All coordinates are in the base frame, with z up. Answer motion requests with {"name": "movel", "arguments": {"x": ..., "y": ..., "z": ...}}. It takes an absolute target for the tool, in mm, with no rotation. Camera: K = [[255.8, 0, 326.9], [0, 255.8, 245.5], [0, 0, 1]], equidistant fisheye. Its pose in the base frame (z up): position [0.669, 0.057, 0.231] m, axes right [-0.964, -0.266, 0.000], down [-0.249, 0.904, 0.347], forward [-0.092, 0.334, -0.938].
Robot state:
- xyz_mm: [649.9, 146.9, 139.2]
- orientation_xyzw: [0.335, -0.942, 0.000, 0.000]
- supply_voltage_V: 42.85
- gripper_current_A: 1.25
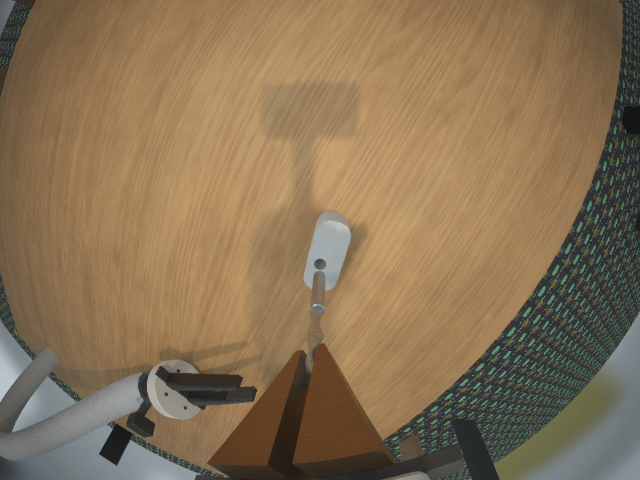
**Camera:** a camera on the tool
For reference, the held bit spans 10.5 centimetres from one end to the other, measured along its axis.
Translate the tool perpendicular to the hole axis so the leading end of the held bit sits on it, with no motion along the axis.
{"name": "movel", "arguments": {"x": 649.9, "y": 146.9, "z": 139.2}}
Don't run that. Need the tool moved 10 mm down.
{"name": "movel", "arguments": {"x": 649.9, "y": 146.9, "z": 129.2}}
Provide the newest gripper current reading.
1.25 A
